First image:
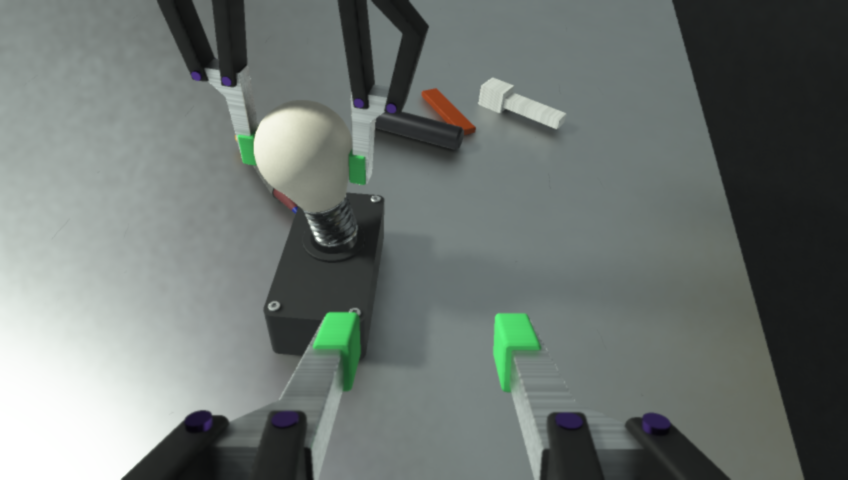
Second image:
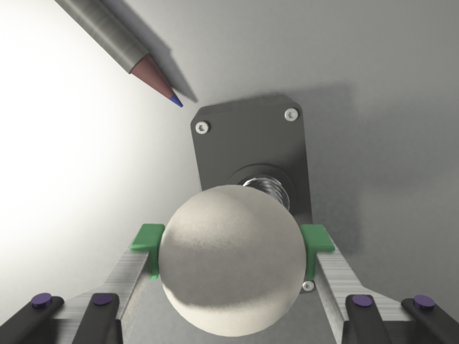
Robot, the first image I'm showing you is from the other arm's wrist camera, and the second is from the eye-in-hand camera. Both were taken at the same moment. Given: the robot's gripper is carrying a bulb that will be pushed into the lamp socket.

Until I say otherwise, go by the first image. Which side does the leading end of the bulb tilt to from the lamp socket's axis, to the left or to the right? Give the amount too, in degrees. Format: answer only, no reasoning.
Right, 14 degrees
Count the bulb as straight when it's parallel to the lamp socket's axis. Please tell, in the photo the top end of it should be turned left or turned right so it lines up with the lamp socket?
right
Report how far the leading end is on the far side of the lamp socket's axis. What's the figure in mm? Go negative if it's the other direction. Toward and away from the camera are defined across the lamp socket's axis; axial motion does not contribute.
-0.4
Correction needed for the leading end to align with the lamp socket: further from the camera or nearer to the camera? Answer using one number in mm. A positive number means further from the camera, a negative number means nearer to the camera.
0.4
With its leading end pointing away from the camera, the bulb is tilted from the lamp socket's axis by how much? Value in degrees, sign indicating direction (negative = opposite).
-7
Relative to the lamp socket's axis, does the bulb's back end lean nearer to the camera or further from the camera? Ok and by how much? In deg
Further, 7 degrees
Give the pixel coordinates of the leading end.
(337, 233)
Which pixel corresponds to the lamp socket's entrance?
(333, 237)
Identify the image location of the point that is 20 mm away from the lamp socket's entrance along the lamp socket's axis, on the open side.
(332, 211)
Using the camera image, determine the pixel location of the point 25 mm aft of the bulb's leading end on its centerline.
(323, 199)
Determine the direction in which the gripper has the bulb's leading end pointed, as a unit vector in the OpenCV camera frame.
[0.19, 0.75, 0.63]
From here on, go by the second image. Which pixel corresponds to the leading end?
(263, 202)
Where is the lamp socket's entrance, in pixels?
(258, 200)
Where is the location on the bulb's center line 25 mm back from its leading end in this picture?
(252, 222)
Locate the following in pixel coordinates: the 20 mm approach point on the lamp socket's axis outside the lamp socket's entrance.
(261, 217)
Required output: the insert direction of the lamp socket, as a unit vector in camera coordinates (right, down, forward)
[0.01, -0.30, 0.95]
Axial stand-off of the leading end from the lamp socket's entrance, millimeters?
3.3 mm
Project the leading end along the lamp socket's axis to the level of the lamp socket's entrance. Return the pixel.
(263, 199)
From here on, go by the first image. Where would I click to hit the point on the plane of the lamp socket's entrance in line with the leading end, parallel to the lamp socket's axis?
(337, 237)
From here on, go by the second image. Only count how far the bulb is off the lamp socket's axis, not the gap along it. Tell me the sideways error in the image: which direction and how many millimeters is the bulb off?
Right, 2.2 mm
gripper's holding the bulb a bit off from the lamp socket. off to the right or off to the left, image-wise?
to the right
